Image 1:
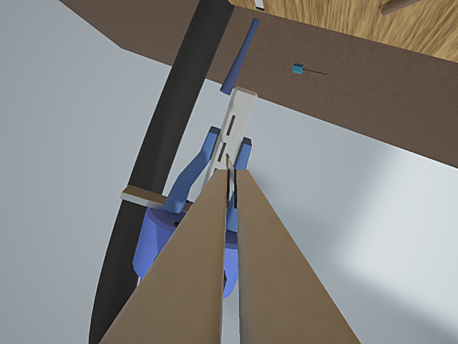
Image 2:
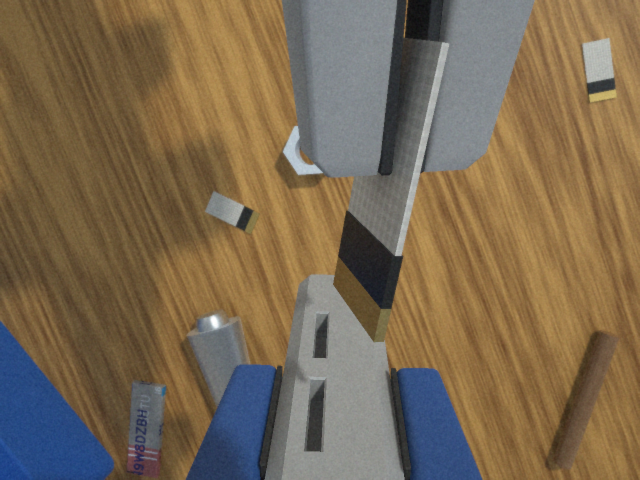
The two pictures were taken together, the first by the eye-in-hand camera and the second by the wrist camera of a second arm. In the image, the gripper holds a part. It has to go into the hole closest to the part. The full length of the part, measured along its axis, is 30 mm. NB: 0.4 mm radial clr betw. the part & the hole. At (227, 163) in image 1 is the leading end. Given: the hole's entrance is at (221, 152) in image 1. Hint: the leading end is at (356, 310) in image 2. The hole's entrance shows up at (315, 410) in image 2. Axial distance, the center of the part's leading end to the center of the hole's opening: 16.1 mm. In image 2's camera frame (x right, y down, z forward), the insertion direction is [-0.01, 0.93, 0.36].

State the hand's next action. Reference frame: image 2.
Swing the part's rear end 8.5 degrees left, pivoting on its leading end. Roll it 20.3 degrees clockwise, as seen from its rear end. Shift the part 4.9 mm left and 2.0 mm away from the camera. Then guide it straight in.
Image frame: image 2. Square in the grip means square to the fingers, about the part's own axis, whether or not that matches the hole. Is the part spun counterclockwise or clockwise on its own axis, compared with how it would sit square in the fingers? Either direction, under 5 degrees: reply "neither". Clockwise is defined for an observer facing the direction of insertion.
neither
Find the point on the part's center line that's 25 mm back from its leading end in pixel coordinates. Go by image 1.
(232, 176)
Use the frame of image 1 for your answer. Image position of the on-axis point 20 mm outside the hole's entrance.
(220, 159)
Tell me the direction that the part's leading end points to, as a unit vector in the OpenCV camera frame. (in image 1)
[-0.12, -0.33, 0.93]
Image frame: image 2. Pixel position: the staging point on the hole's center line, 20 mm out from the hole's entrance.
(315, 272)
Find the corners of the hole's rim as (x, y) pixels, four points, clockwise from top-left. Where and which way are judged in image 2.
(310, 377), (324, 378), (321, 449), (303, 449)
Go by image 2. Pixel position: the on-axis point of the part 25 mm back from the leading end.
(400, 90)
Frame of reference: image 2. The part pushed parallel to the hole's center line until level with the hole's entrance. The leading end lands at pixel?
(352, 421)
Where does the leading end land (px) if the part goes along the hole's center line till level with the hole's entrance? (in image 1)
(227, 156)
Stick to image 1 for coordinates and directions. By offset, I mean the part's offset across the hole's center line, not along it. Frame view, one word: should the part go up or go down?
up
